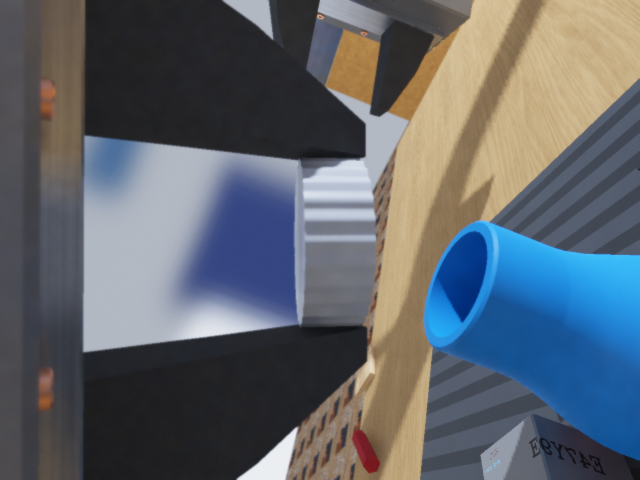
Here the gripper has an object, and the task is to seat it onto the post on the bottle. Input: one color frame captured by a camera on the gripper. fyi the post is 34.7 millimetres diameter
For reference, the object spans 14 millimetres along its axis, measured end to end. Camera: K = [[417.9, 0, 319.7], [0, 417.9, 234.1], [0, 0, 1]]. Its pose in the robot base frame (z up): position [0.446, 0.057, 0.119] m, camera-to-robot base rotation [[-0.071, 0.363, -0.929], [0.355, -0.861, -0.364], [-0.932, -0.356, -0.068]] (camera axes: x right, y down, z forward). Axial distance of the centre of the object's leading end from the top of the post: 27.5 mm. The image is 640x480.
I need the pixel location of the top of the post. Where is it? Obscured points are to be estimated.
(454, 283)
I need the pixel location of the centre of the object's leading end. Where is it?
(356, 241)
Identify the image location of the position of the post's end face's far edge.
(433, 274)
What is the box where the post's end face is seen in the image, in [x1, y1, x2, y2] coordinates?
[424, 222, 493, 346]
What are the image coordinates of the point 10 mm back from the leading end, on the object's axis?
(316, 242)
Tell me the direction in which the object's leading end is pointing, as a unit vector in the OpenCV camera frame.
[0.99, 0.00, 0.11]
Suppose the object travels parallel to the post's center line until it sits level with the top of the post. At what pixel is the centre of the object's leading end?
(455, 279)
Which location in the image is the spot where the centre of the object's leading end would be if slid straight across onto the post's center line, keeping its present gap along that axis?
(355, 245)
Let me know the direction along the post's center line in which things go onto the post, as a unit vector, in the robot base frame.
[0.00, 0.00, -1.00]
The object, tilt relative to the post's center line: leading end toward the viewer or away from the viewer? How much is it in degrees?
3° away
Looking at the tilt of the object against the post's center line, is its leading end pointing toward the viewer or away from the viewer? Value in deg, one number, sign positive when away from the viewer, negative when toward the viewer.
3
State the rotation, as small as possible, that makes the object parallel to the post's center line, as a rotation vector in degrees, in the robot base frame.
[-18, -10, 0]
